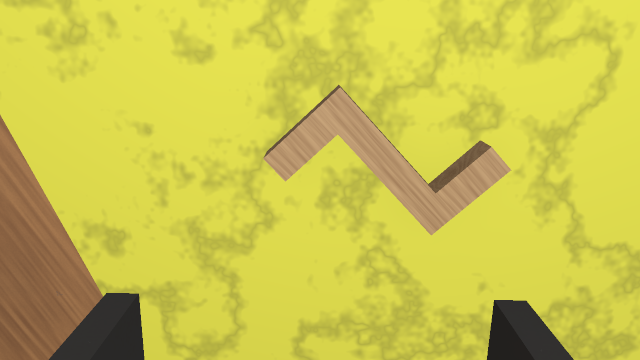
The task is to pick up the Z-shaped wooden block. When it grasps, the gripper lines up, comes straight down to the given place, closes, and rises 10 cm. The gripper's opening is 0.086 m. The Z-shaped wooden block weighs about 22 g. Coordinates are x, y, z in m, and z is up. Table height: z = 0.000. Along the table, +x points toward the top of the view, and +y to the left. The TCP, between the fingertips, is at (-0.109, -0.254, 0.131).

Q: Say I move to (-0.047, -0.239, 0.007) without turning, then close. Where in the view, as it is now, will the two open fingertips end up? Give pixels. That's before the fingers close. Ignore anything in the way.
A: (192, 61) and (380, 65)

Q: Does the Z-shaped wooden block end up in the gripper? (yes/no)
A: no
